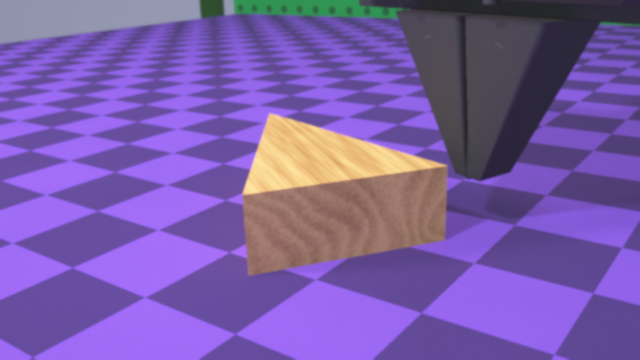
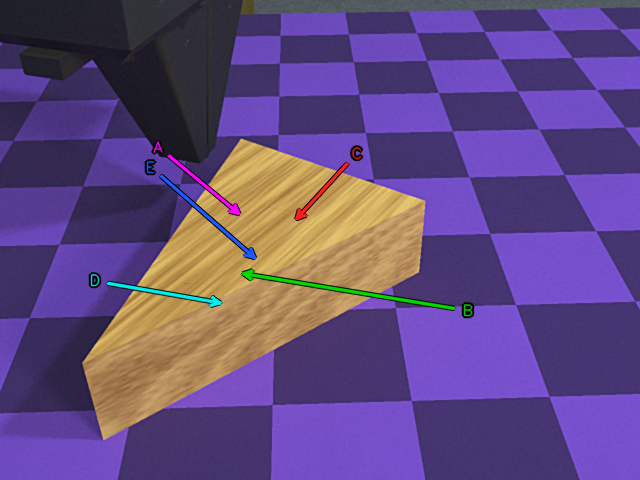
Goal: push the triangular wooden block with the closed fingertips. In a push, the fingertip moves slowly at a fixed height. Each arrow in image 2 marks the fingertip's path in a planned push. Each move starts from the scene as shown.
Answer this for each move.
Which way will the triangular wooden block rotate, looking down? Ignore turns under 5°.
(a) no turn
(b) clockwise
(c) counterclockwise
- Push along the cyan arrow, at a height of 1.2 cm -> c
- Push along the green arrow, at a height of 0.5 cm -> c
